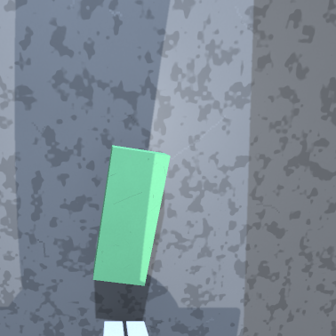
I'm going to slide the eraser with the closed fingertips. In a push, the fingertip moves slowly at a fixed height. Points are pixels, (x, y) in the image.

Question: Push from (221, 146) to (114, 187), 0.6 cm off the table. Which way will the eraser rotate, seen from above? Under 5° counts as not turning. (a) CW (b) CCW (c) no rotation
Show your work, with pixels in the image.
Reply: In the image, it goes mostly left.
The center of mass is at (128, 216).
The push's line passes above the center of mass.
Pushing left, above the center of mass, turns it counterclockwise.
Answer: b
